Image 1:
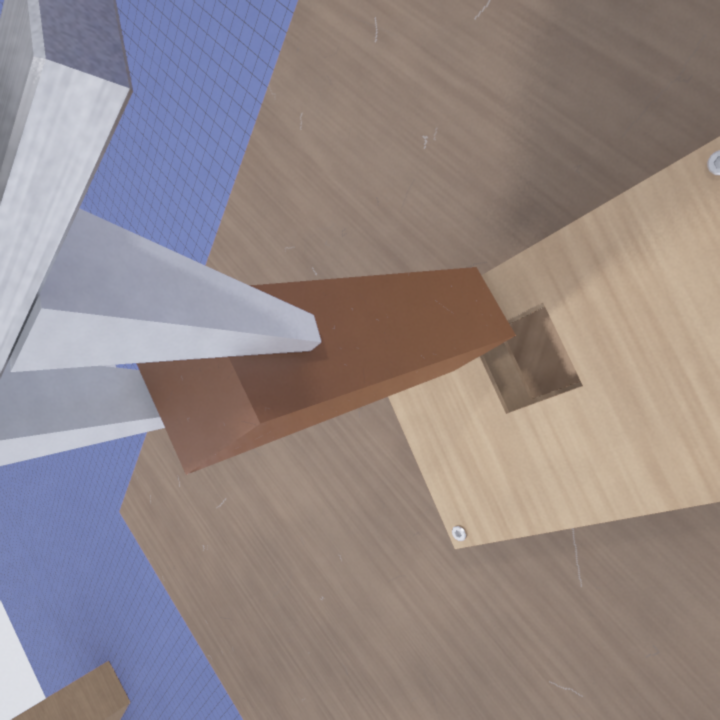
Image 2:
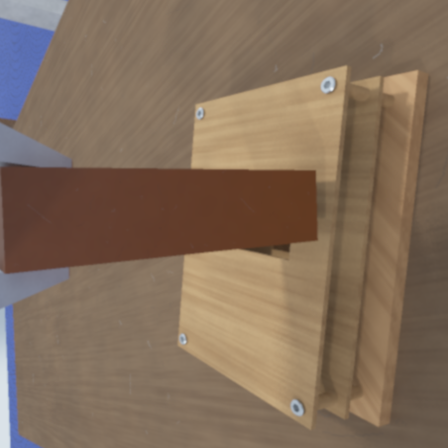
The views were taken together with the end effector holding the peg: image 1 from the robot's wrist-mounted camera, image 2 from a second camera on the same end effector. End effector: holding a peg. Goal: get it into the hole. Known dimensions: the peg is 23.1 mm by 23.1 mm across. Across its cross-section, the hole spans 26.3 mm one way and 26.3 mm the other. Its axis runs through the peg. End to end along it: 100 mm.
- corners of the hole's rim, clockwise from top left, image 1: [470, 338], [543, 302], [583, 386], [506, 414]
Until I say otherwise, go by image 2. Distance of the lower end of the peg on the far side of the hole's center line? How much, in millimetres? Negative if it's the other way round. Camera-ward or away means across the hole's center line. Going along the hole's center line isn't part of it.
-18.4
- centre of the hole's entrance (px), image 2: [265, 222]
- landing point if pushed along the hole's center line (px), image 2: [305, 207]
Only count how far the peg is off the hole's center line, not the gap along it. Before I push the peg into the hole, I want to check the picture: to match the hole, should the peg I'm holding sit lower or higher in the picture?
lower
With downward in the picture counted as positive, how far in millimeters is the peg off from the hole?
-6.4 mm
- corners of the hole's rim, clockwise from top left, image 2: [244, 188], [295, 190], [288, 260], [239, 249]
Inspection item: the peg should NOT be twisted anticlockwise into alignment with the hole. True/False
True
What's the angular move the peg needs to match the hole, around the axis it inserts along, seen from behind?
5 degrees clockwise
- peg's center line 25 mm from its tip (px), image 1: [423, 330]
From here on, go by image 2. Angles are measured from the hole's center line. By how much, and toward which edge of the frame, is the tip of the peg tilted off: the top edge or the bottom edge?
4° toward the top edge
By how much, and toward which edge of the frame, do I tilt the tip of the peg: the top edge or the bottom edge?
4° toward the bottom edge
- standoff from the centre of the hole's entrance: 8.8 mm
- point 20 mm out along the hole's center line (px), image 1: [492, 374]
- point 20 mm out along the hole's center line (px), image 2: [226, 221]
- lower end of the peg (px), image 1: [465, 320]
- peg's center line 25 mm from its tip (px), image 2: [233, 208]
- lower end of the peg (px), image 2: [288, 206]
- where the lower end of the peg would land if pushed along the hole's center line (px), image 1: [479, 316]
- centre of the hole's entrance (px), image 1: [523, 360]
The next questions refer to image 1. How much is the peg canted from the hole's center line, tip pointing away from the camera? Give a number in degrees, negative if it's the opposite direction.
4
